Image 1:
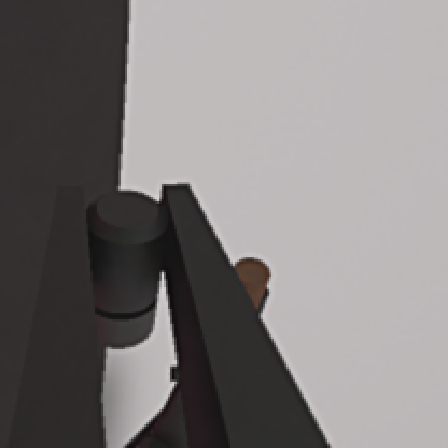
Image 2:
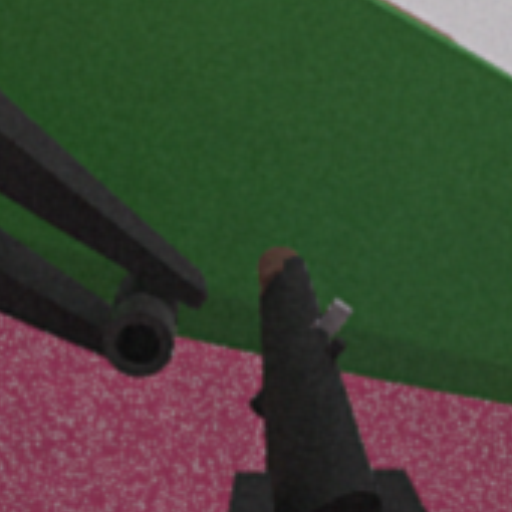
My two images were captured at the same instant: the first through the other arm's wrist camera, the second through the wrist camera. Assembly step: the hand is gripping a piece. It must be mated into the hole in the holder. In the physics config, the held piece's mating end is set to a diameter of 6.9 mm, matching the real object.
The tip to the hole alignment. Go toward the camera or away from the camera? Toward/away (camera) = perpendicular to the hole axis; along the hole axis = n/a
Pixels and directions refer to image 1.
Toward

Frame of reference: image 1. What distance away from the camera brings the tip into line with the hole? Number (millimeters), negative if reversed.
-17

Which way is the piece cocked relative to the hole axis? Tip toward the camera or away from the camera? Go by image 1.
Toward

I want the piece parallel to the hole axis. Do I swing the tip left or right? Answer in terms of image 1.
Left

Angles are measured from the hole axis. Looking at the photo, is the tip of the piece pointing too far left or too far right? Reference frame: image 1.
It's pointing too far right.
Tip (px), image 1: (252, 270)
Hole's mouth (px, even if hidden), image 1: (117, 321)
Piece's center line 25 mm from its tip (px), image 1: (218, 352)
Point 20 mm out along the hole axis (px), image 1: (109, 393)
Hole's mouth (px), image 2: (138, 345)
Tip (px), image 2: (279, 265)
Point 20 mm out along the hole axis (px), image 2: (127, 398)
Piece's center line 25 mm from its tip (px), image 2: (292, 341)
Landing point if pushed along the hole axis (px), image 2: (279, 264)
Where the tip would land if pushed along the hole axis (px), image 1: (252, 268)

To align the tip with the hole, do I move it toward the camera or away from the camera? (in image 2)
Away
